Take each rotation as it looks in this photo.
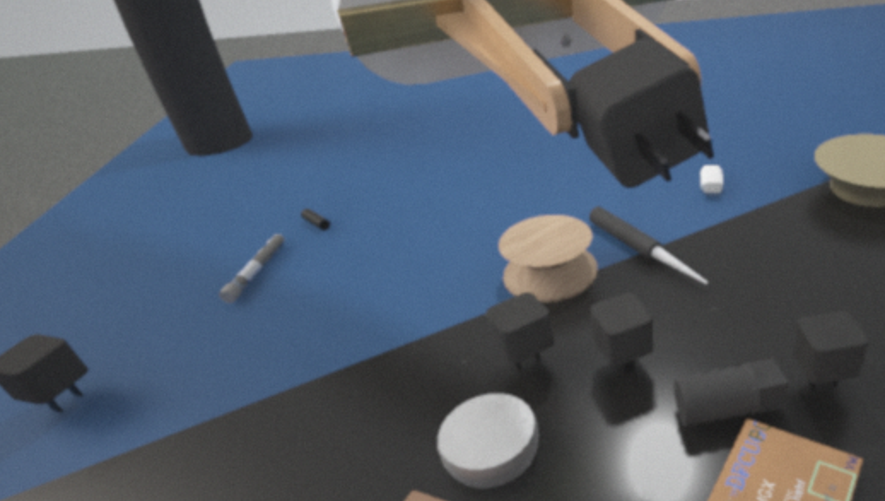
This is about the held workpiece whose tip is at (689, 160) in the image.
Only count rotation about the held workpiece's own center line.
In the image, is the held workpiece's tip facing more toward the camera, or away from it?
toward
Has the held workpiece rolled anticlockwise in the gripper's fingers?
yes
